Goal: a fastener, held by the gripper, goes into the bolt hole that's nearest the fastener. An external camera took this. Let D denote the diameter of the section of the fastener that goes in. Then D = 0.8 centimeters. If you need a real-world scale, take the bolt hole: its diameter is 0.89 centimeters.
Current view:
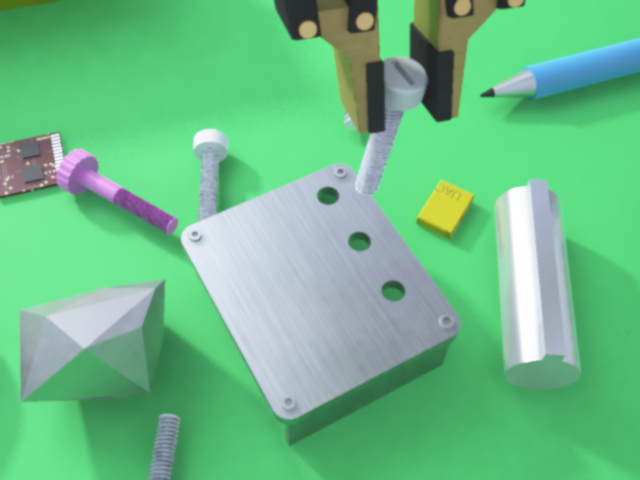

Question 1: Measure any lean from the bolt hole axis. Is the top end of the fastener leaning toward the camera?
No
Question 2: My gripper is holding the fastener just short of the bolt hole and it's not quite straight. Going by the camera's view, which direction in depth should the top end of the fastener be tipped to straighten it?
Toward the camera
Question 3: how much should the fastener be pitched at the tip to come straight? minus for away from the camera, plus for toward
-3°
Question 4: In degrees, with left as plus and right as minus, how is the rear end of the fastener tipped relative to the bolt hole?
-7°
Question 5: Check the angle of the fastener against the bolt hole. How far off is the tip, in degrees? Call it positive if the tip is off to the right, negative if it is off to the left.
-7°
